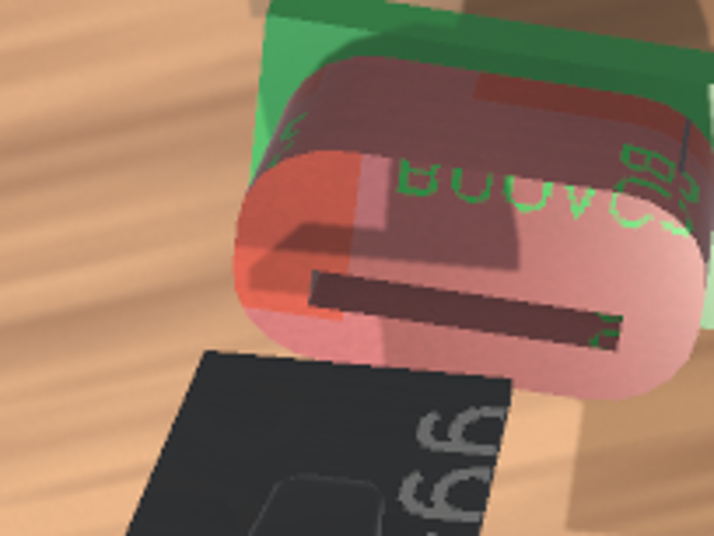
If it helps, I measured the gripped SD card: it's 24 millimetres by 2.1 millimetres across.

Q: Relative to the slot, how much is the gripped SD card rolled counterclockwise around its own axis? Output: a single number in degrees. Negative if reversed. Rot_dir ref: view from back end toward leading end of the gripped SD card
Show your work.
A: Across its leading end, its midline runs from x=205, y=358 to x=512, y=387
Matched to the slot, that would run from x=205, y=350 to x=511, y=395
So it's rolled about 4° counterclockwise
Final answer: +4
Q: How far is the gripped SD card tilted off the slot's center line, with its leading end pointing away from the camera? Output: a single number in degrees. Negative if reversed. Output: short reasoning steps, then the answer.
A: If it were straight, the gripped SD card would be seen about 41° from end-on
It's seen about 42° from end-on
Its back end leans 42 - 41 = 1° farther from the camera, so its leading end points closer to the camera
Final answer: -1
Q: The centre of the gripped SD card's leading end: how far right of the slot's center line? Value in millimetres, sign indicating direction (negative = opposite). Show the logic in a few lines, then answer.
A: Leading end at x=359, y=373, slot at x=465, y=311
Gap along the axis ≈ 8.2 mm
Pushed straight in, it lands at x=382, y=305
Its miss has a component of 81.6 px left
Scale that way ≈ 12.3 px/mm
Offset = 81.6 / 12.3 = 6.6 mm
Final answer: -6.6
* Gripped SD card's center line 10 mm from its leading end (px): x=328, y=466
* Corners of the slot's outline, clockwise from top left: x=311, y=269, x=623, y=316, x=617, y=351, x=307, y=306
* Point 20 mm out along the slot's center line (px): x=416, y=487
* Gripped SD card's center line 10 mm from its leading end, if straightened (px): x=328, y=464
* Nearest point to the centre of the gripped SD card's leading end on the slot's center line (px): x=446, y=378
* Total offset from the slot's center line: 6.8 mm
